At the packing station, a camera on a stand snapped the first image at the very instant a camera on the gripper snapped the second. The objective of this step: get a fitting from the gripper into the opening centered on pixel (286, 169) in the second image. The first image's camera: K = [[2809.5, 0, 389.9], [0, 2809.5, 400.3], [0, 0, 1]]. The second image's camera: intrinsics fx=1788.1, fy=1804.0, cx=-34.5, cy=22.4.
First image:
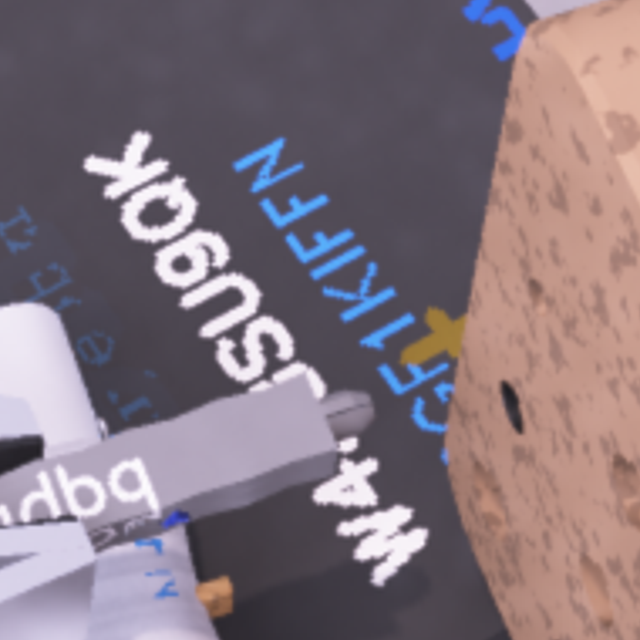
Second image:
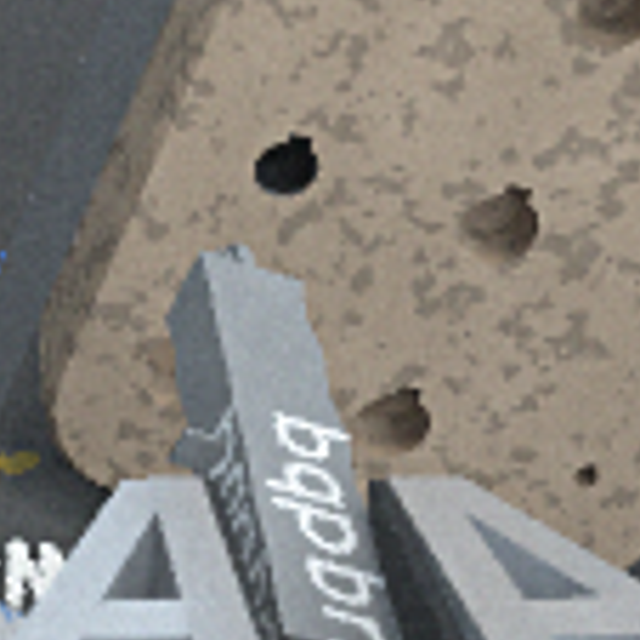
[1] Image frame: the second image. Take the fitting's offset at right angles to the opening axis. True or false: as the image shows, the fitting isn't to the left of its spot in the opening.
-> False

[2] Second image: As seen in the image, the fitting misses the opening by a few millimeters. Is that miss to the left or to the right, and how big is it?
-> To the left, 6.9 mm
